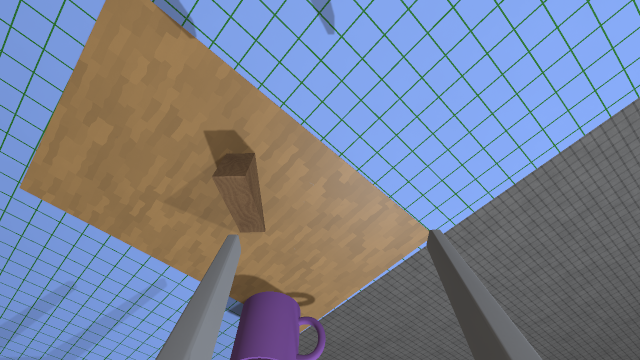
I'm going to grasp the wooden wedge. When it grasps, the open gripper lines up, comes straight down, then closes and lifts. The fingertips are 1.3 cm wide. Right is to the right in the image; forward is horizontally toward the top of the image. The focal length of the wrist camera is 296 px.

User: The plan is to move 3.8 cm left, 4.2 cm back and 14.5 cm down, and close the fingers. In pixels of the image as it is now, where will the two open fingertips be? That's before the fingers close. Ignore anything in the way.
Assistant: [239, 179] and [337, 176]

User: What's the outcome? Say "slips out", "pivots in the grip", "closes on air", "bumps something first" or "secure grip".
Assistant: bumps something first
